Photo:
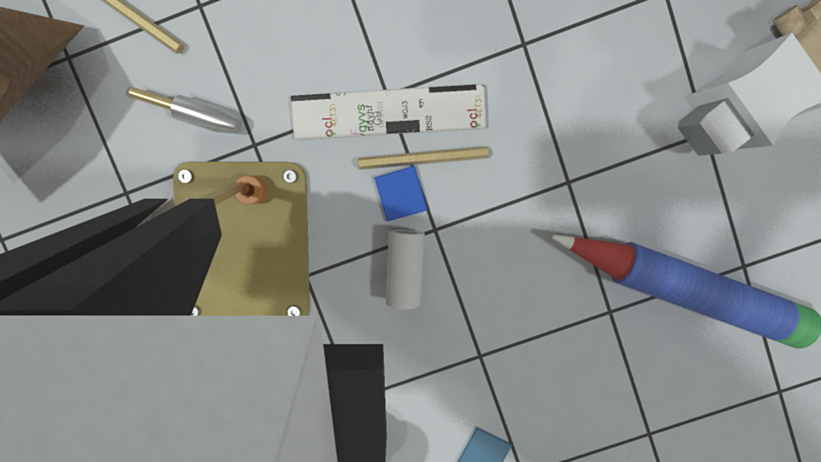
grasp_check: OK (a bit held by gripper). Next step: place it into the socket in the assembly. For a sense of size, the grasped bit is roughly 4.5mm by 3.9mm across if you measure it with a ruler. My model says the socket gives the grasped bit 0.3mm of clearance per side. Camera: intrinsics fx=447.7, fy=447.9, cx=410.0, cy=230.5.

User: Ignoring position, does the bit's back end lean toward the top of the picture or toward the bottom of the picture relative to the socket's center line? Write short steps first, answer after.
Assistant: Leading end at (236, 187)
10 mm back along its center line: (225, 192)
If it were straight, that would be at (224, 187)
The difference has a component of 5.0 px toward the bottom of the picture
At about 2.94 px/mm, that's 5.0 / 2.94 = 1.7 mm
Its back end leans asin(1.7 / 10) = 10° that way, so its leading end points toward the top of the picture
Answer: down
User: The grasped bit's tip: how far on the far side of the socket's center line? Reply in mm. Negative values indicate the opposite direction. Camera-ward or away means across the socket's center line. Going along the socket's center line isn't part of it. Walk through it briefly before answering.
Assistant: Leading end at (236, 187), socket at (247, 190)
Gap along the axis ≈ 1.5 mm
Pushed straight in, it lands at (238, 187)
Its miss has a component of 9.1 px to the far side
Scale that way ≈ 2.7 px/mm
Offset = 9.1 / 2.7 = 3.4 mm
Answer: 3.4
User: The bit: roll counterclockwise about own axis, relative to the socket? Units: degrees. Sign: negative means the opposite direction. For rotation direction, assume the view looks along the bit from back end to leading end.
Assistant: 6
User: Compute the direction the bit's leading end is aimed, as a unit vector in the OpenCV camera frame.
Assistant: [0.00, -0.28, 0.96]
